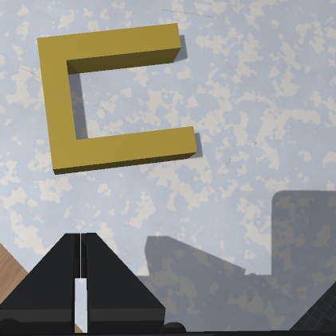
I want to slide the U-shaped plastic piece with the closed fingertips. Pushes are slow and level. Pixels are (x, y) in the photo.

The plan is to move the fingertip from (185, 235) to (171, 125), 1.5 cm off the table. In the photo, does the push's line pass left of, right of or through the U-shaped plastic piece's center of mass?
Right of it

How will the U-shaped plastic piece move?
It slides, and turns counterclockwise by about 15° (seen from above).
